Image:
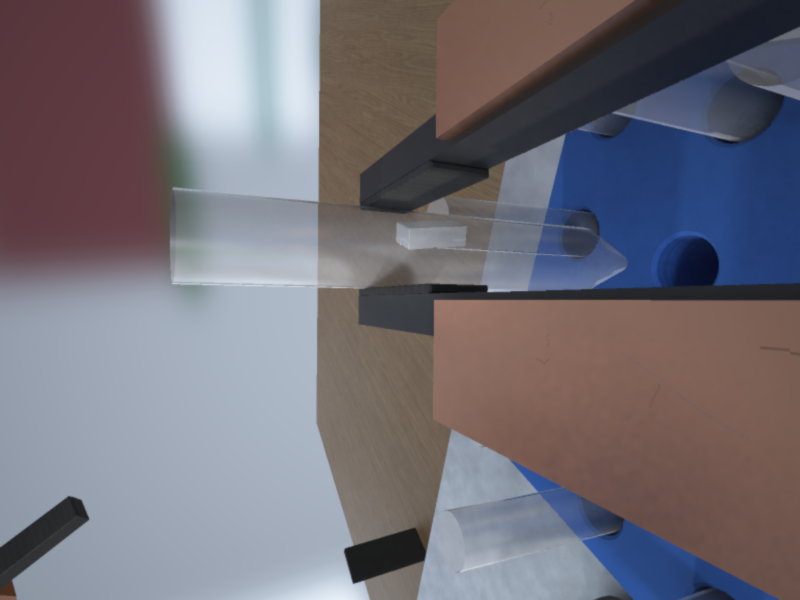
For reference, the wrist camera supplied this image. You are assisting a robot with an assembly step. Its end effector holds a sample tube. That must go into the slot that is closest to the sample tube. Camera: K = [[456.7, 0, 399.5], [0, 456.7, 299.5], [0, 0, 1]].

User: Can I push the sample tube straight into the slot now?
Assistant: Yes. It's lined up and straight, so slide it straight in.
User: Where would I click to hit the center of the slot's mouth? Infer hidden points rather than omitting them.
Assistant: (683, 267)
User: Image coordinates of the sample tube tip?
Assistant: (620, 263)
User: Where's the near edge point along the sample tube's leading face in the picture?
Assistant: (627, 263)
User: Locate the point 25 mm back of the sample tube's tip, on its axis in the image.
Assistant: (548, 258)
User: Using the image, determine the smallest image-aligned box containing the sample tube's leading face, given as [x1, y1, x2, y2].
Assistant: [614, 255, 627, 270]
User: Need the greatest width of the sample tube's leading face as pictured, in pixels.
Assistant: 16
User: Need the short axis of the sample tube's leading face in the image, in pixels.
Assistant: 13
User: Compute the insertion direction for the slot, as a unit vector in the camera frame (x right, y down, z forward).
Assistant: [0.92, 0.01, 0.39]
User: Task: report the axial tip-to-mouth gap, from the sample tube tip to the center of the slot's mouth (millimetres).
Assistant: 25.6
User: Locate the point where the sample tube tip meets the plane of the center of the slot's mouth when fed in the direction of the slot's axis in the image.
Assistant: (683, 266)
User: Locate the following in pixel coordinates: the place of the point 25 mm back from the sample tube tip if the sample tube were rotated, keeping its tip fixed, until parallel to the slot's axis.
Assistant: (548, 259)
